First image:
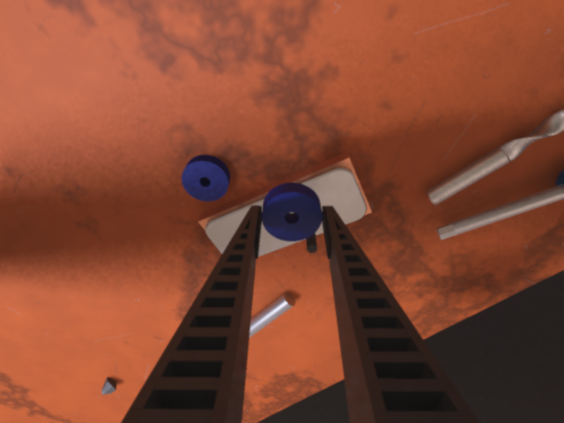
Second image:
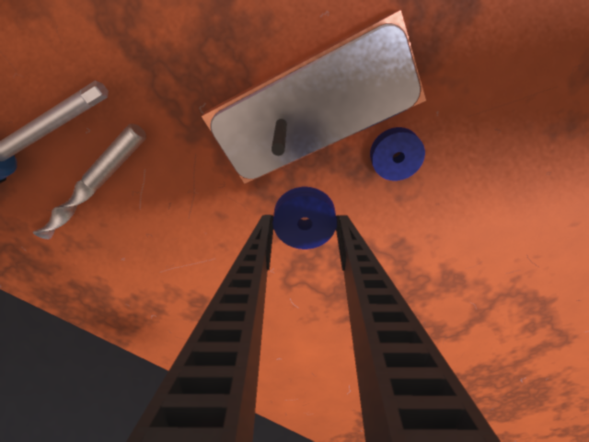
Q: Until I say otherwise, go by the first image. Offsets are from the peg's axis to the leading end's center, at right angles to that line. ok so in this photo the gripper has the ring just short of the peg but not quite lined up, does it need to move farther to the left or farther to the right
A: farther to the right
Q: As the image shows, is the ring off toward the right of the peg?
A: No
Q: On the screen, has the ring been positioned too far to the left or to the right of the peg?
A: It has been positioned too far to the left.
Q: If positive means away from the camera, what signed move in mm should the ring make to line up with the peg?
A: +33 mm
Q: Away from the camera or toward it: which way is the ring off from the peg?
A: toward
